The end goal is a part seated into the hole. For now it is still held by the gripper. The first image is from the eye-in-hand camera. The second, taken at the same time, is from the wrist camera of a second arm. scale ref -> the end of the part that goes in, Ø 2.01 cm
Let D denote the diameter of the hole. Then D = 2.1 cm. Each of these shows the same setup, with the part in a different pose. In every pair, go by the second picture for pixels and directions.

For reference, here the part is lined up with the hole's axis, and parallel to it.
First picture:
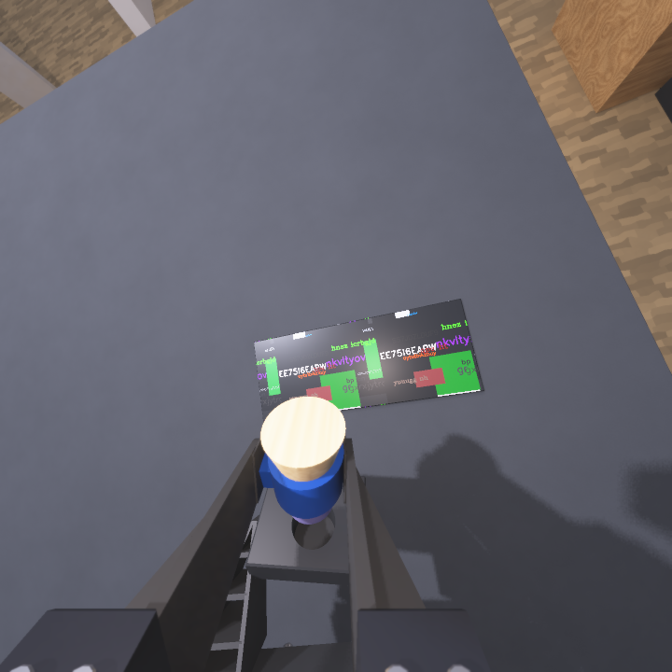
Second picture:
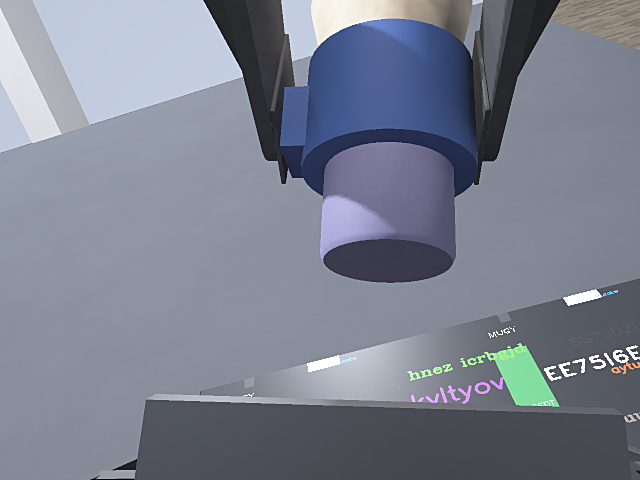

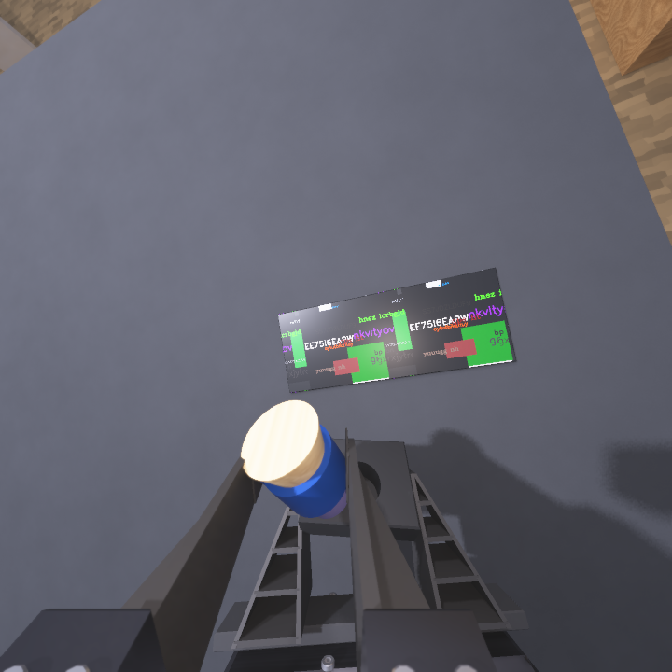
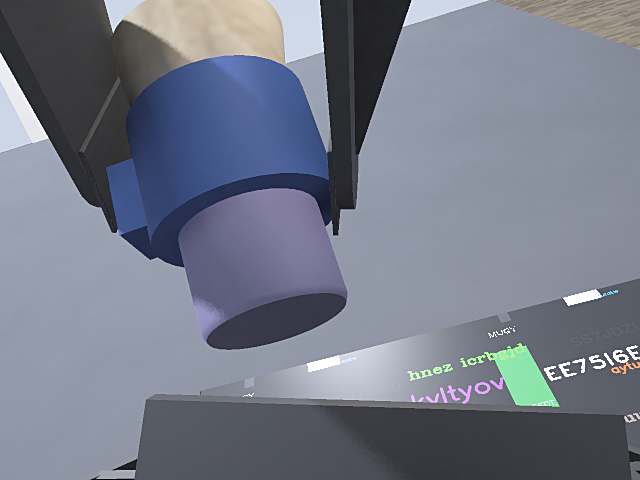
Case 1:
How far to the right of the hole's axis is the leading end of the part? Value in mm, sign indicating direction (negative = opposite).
-14.9

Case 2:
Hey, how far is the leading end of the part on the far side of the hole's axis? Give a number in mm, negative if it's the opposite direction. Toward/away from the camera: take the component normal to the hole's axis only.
-7.2

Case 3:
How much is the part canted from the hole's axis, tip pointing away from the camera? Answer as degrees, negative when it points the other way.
-1
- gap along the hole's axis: 10.7 mm

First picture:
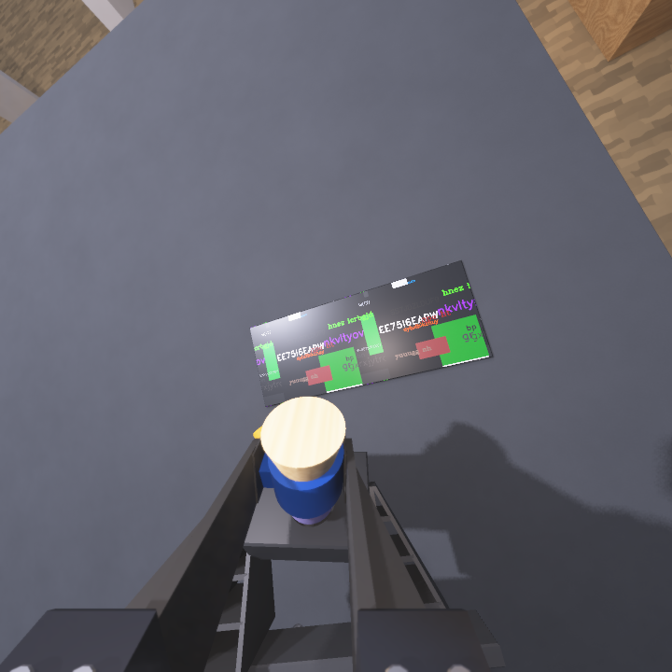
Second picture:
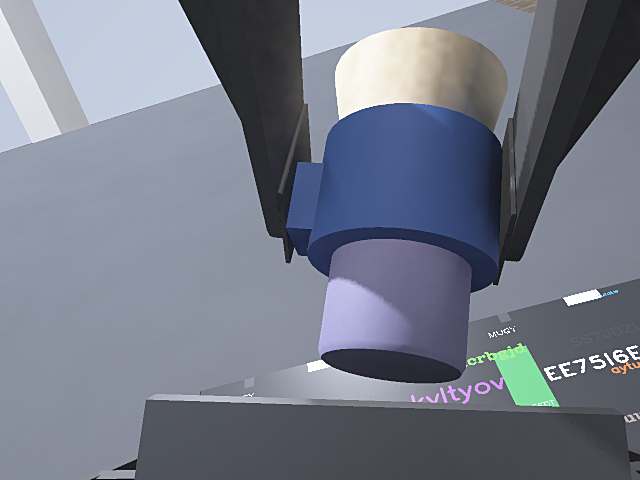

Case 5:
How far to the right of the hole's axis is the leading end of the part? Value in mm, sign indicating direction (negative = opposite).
0.6

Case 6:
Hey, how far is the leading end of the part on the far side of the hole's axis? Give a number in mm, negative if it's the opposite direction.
-2.3

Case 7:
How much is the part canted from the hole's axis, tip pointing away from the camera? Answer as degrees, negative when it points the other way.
-1
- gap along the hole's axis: 6.5 mm

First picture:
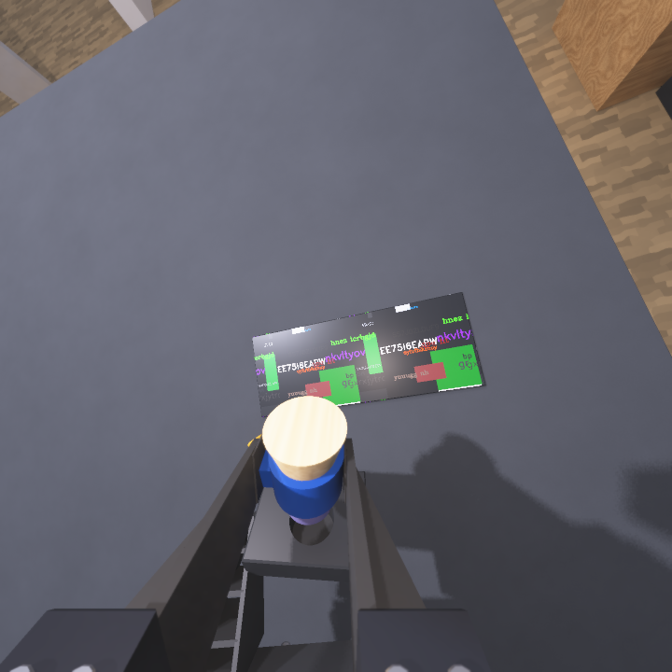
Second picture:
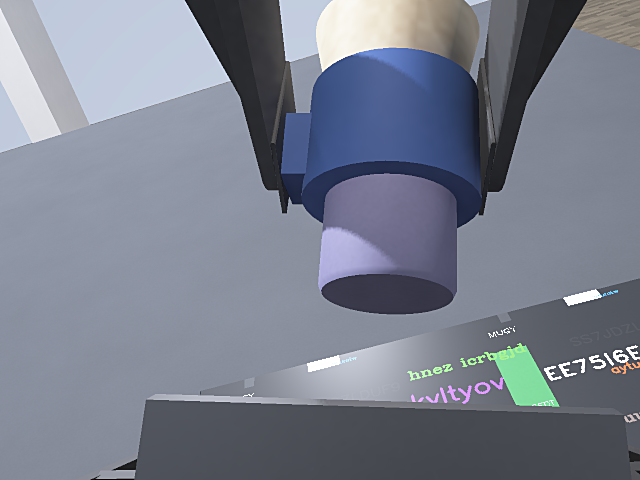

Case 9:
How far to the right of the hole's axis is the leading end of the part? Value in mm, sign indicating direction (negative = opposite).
0.0

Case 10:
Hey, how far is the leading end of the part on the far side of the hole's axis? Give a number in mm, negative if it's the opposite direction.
-0.1

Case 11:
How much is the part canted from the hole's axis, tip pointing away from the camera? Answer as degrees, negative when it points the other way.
-1
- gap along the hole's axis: 17.2 mm

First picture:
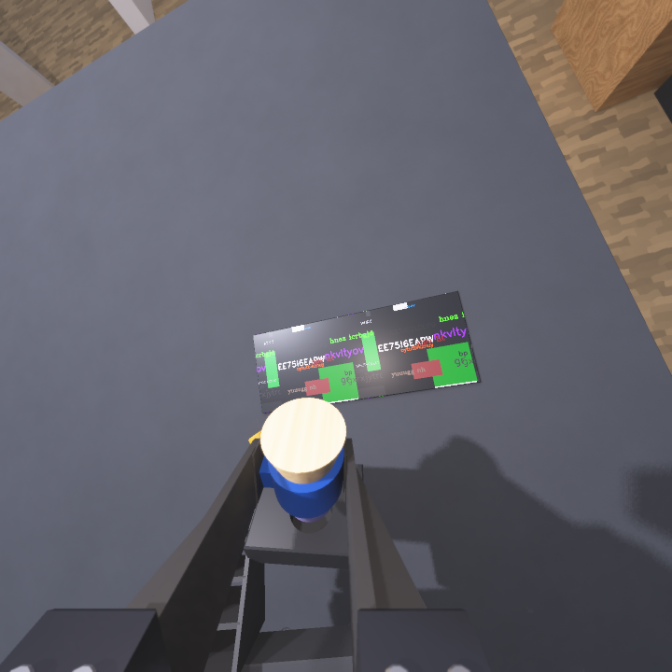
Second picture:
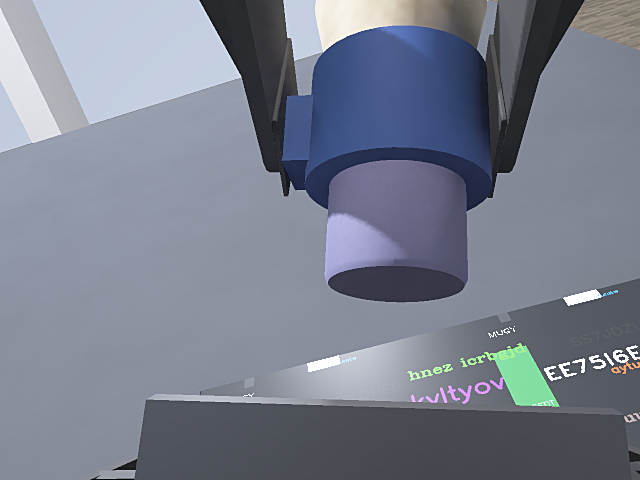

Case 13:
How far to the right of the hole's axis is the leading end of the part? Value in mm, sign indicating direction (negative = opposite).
1.2

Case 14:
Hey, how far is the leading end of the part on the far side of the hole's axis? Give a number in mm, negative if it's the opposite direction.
-3.3

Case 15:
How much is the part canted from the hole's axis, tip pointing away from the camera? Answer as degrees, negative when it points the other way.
2
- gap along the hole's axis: 17.8 mm
